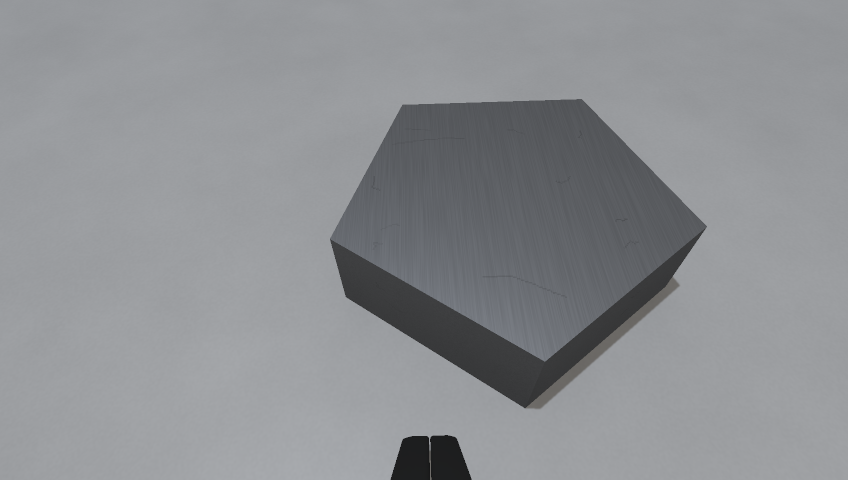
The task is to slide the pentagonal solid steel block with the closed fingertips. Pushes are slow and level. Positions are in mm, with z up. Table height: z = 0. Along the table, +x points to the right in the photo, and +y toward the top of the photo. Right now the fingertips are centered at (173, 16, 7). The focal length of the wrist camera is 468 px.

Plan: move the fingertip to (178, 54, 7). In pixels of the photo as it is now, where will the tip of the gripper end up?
(450, 281)

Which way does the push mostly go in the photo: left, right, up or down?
up

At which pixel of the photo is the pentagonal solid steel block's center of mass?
(504, 222)

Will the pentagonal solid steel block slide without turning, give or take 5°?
No.
